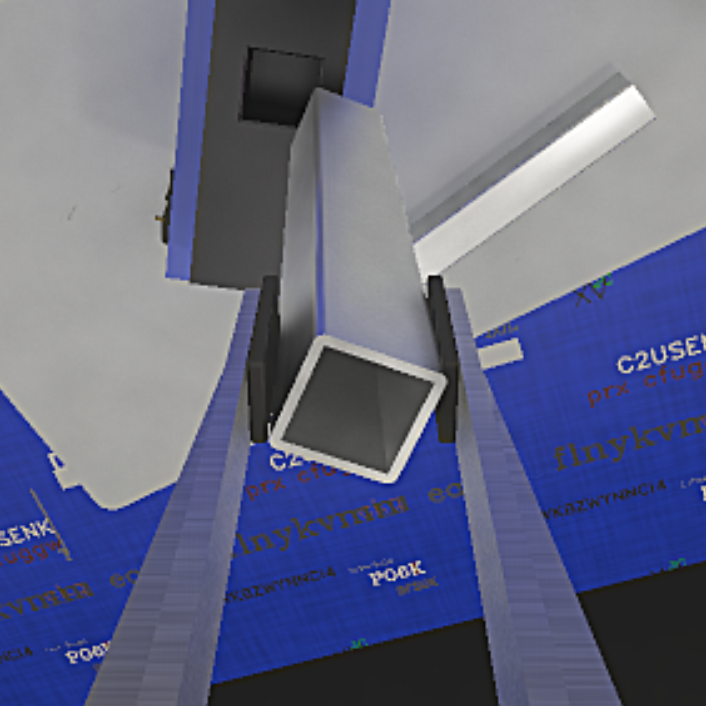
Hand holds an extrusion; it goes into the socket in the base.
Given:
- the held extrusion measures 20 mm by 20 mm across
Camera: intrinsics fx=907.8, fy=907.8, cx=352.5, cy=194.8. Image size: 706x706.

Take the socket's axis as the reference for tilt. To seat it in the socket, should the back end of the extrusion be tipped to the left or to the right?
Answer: left
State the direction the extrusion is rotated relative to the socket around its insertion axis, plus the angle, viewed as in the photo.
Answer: clockwise, 14°
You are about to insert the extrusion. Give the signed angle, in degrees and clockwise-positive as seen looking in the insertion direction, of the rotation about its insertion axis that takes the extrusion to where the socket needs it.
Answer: -14°
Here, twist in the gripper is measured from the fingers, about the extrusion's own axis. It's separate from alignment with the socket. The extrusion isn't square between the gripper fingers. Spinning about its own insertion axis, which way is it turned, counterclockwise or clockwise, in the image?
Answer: clockwise
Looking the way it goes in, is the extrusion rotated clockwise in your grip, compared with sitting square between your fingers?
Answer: Yes
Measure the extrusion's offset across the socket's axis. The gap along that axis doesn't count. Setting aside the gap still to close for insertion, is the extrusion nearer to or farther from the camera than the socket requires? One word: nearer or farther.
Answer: farther
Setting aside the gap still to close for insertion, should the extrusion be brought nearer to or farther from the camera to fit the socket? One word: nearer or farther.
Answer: nearer
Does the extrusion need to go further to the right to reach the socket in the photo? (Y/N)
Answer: N
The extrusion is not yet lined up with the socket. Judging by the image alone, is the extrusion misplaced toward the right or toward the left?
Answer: Toward the right
